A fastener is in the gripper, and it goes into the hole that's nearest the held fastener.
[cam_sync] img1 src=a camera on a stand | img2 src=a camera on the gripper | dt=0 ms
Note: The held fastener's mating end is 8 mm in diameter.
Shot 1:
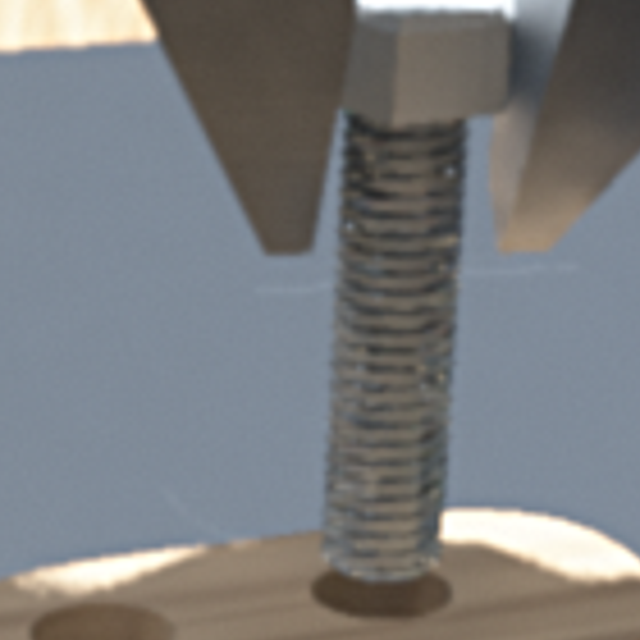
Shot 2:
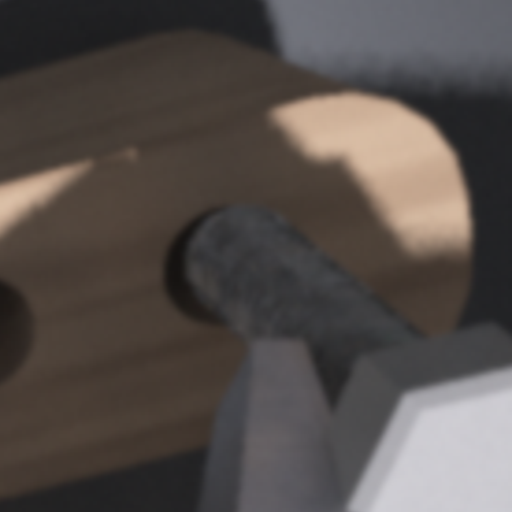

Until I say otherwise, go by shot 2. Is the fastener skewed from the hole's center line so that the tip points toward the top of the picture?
Yes
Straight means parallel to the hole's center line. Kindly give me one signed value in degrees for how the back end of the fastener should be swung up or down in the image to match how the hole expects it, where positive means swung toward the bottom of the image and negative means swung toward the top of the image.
-5°
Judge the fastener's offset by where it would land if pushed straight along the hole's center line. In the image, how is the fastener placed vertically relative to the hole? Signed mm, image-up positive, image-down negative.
+1.4 mm
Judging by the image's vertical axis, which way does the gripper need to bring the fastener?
Down
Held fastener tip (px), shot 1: (381,554)
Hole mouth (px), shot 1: (381,591)
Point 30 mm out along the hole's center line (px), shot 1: (396,140)
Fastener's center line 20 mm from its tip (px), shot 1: (397,268)
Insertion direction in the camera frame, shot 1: [-0.03, 0.92, 0.39]
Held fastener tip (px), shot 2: (237,254)
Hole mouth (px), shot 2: (224,266)
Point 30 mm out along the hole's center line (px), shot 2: (399,394)
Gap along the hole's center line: 1.9 mm
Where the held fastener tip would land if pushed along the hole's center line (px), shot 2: (228,248)
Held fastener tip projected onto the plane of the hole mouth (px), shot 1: (380,582)
